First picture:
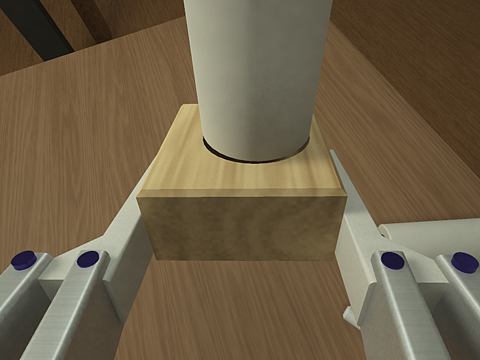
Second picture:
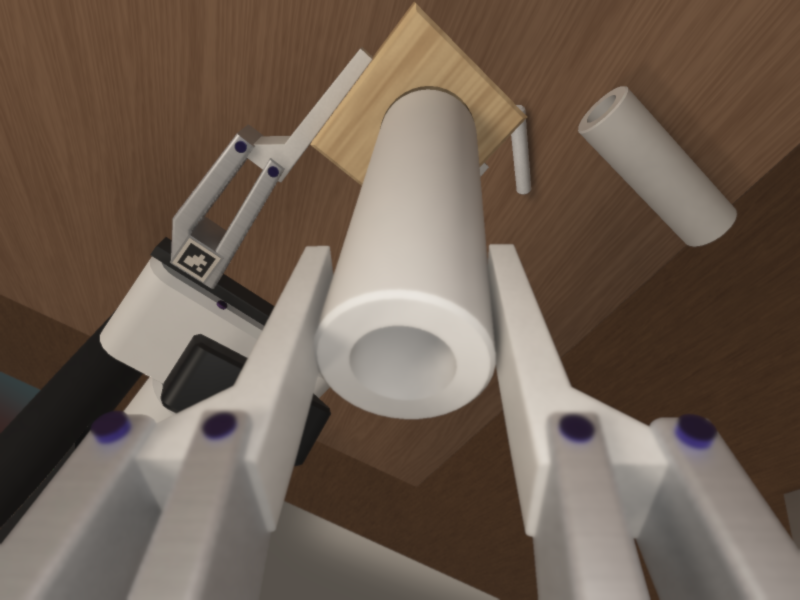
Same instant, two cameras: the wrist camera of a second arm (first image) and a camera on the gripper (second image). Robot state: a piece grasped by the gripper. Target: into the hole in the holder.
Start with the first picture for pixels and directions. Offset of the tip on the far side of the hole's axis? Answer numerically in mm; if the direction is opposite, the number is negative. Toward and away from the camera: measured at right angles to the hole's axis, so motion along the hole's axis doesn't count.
0
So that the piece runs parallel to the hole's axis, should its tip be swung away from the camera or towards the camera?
Towards
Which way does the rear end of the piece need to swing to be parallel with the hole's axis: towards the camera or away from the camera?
Away
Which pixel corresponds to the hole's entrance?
(255, 134)
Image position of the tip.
(255, 125)
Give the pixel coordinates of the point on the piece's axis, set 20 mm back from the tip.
(256, 68)
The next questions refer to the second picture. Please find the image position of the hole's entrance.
(427, 137)
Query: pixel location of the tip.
(428, 140)
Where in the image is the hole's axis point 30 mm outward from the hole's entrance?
(431, 160)
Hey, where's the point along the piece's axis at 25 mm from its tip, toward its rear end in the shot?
(424, 168)
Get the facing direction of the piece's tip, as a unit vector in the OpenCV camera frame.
[0.08, -0.64, 0.77]
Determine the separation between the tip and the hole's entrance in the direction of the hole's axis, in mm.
3 mm
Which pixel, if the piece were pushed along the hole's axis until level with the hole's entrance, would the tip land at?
(427, 137)
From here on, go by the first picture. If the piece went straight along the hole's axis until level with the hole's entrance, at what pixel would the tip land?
(255, 134)
